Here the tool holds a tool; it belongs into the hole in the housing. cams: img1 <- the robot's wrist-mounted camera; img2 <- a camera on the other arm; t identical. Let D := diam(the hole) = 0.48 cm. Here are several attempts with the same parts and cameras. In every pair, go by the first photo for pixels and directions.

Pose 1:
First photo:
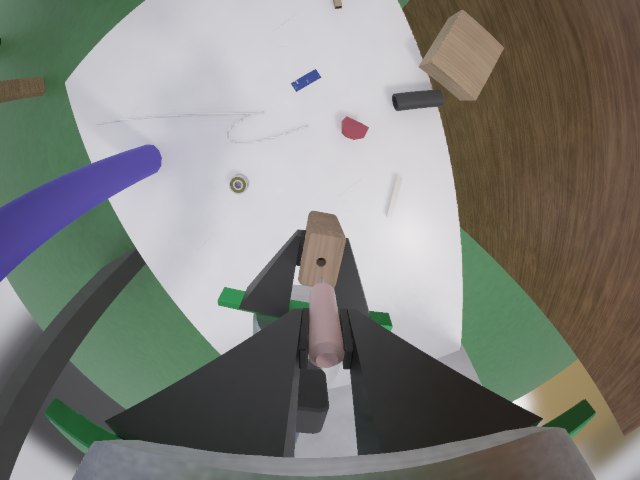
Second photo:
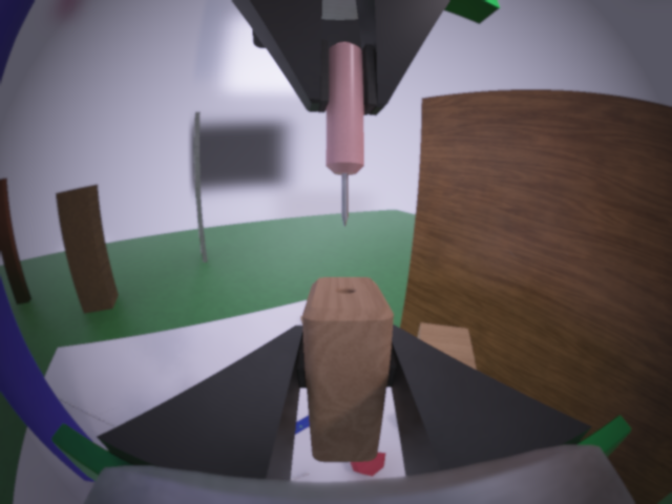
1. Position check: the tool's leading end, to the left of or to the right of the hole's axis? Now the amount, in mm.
0 mm

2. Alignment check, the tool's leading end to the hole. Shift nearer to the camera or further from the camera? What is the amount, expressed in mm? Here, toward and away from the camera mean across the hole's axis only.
0 mm

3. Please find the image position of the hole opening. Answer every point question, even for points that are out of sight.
x=321, y=262

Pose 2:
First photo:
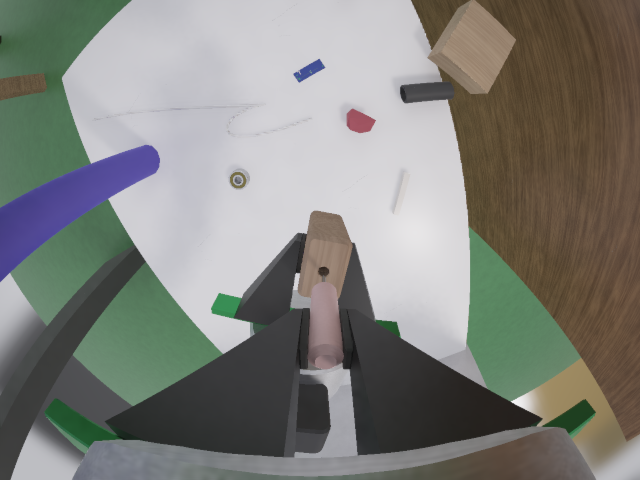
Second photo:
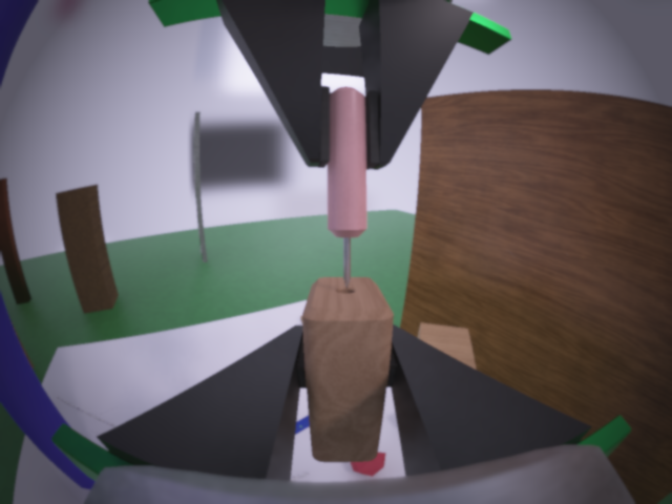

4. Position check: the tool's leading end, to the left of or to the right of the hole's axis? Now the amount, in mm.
0 mm

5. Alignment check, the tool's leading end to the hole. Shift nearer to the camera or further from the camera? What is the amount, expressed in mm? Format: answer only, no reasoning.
1 mm nearer

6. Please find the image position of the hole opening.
x=323, y=271
